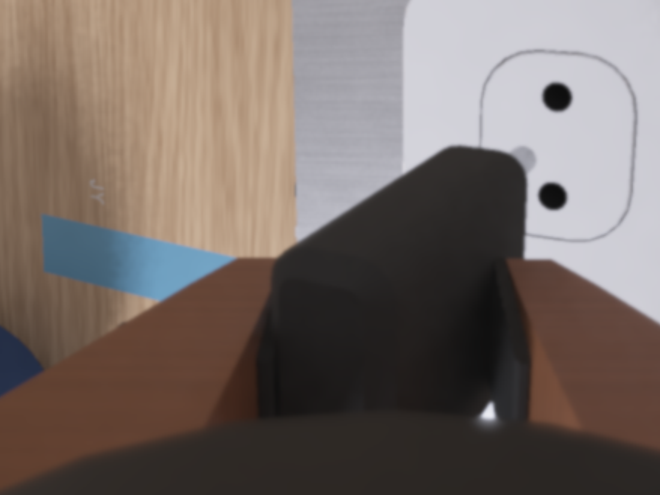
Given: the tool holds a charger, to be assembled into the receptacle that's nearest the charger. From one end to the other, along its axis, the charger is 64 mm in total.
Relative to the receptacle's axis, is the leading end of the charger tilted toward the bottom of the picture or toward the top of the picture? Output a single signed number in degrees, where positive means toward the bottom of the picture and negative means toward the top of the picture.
0
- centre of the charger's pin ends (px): (521, 216)
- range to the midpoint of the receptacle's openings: 17.4 cm

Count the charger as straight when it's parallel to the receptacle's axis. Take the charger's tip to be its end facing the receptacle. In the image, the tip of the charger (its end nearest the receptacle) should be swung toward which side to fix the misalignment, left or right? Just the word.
left
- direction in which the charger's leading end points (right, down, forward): [0.42, -0.21, 0.88]
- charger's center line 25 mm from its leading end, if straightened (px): (476, 275)
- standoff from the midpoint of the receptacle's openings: 28 mm

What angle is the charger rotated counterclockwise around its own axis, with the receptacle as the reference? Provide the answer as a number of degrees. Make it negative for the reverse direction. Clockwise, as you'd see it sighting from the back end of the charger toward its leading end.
0
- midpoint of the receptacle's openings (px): (554, 147)

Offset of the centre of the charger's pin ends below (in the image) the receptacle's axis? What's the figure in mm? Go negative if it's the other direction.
4
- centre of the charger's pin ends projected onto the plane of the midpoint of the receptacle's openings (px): (557, 168)
